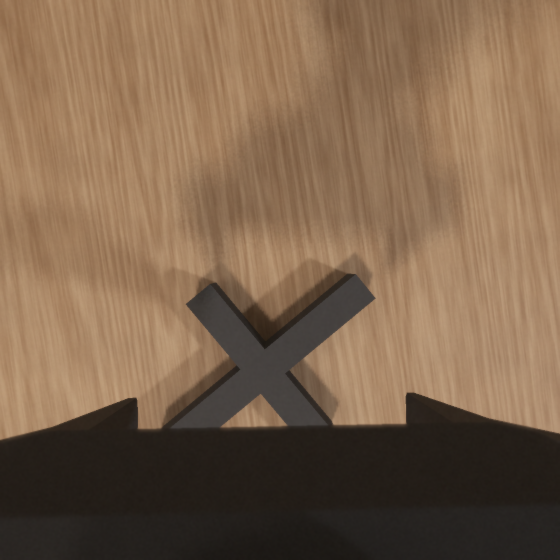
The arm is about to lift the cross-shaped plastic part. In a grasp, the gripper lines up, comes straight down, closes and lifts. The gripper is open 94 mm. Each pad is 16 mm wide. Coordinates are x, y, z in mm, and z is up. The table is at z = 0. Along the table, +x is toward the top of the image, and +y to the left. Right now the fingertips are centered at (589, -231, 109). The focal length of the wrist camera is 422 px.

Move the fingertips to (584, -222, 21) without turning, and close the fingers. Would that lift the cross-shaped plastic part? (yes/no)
yes

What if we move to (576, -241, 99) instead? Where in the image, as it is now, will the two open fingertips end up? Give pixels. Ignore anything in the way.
(173, 443) and (423, 437)

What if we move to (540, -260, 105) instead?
(223, 549) and (480, 542)
